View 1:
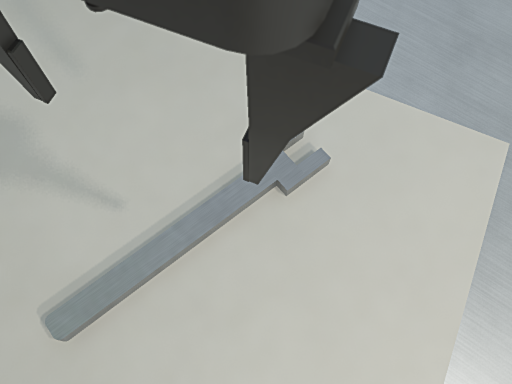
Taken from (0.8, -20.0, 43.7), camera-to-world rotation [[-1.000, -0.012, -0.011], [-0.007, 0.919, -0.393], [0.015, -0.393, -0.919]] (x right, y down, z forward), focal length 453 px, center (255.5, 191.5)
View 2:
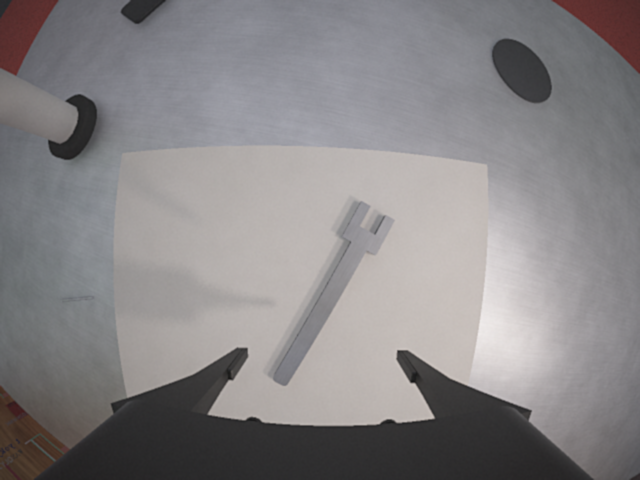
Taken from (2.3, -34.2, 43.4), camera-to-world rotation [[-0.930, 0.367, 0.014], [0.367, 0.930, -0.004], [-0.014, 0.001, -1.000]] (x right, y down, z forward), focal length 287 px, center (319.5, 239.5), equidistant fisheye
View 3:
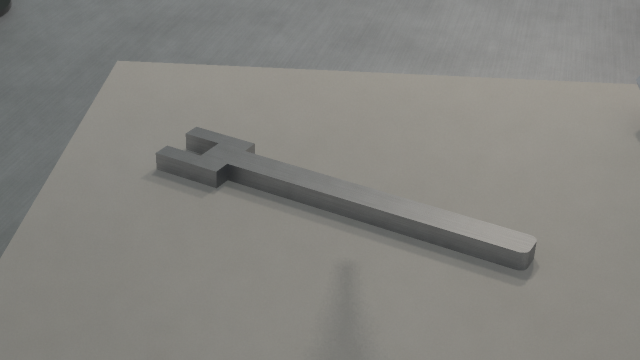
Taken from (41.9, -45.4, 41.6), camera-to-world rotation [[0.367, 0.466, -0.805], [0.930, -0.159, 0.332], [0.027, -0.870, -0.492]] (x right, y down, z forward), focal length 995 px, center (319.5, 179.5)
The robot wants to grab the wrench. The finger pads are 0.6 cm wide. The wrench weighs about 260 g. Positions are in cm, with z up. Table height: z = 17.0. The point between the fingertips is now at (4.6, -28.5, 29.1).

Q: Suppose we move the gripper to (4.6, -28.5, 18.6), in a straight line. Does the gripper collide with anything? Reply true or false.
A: false
